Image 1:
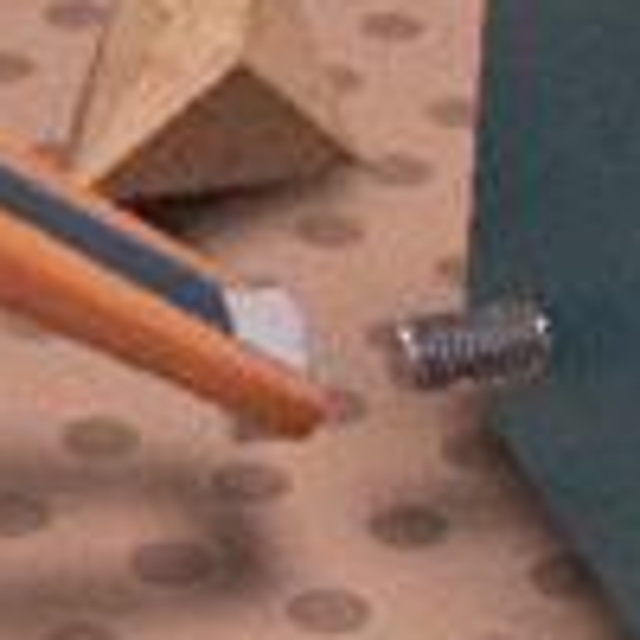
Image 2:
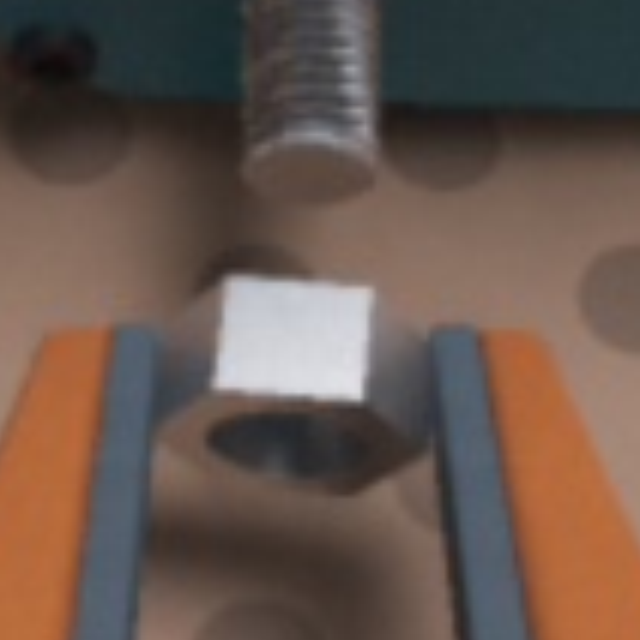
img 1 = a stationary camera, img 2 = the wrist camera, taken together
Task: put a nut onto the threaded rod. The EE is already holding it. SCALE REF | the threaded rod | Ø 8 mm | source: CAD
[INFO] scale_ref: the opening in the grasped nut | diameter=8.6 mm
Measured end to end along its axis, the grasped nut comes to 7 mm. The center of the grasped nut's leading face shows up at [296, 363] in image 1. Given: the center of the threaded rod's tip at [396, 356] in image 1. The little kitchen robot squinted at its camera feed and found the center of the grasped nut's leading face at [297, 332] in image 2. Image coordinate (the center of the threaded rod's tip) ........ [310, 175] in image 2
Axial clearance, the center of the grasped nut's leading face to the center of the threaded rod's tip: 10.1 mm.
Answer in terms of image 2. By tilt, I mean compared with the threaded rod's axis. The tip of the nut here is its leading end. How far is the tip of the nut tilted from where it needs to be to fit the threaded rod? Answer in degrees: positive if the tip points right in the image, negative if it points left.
+5°
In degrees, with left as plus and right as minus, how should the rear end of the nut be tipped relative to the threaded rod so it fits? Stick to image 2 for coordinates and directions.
-5°
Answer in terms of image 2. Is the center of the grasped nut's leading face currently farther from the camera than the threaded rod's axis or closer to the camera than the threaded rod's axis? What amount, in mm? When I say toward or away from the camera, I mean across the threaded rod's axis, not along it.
Closer, 0.2 mm
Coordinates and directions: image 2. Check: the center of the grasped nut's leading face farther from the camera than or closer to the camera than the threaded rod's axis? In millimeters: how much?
Closer, 0.2 mm
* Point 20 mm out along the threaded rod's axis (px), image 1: [199, 379]
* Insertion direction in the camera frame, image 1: [0.95, -0.13, 0.30]
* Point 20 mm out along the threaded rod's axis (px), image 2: [309, 500]
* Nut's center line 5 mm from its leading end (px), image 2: [289, 414]
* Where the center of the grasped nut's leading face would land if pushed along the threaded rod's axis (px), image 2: [298, 174]
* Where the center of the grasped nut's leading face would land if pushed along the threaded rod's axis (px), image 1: [394, 352]
